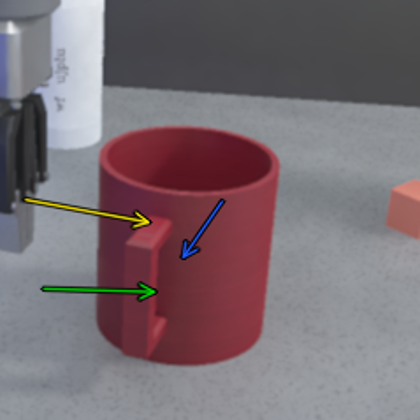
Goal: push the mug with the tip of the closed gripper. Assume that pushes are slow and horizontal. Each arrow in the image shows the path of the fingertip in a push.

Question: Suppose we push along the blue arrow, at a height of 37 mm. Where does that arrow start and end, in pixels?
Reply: From (222, 201) to (183, 257)

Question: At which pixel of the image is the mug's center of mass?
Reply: (179, 260)

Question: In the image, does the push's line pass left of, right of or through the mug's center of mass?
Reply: Through it

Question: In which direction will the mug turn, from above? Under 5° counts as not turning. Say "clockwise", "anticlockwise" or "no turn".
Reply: no turn
